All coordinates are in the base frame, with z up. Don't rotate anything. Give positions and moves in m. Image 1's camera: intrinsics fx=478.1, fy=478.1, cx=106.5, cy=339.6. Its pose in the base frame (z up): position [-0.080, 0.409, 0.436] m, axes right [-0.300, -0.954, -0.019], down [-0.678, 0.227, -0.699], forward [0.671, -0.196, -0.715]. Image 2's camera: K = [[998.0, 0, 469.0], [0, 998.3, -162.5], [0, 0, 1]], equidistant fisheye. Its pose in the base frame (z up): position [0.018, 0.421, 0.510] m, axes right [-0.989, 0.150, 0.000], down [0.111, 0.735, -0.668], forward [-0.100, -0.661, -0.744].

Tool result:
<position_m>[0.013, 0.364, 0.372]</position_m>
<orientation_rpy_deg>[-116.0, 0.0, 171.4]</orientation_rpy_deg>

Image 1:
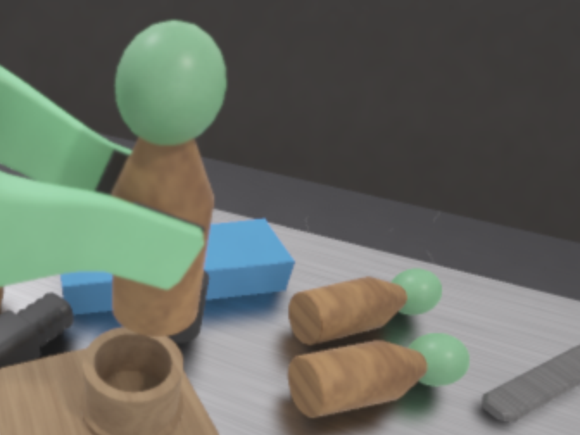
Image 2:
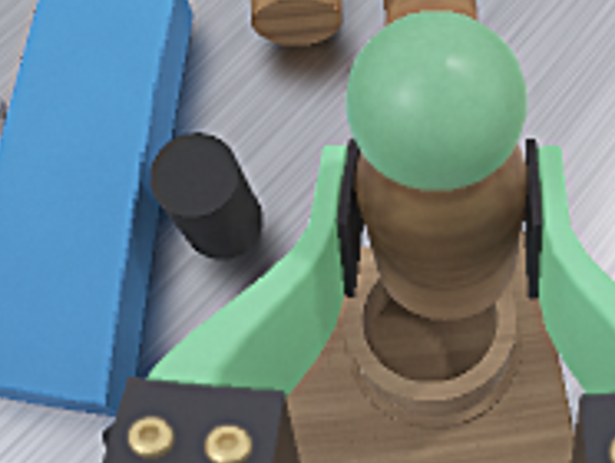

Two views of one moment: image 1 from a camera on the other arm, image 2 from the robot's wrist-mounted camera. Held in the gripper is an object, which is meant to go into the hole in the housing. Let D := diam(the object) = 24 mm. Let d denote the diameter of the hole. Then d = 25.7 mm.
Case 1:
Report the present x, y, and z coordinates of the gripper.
[0.013, 0.364, 0.372]
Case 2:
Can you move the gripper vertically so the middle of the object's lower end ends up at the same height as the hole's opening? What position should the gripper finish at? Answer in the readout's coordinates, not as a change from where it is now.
[0.013, 0.364, 0.346]
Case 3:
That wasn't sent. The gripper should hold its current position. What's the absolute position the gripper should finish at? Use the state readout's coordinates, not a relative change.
[0.013, 0.364, 0.372]
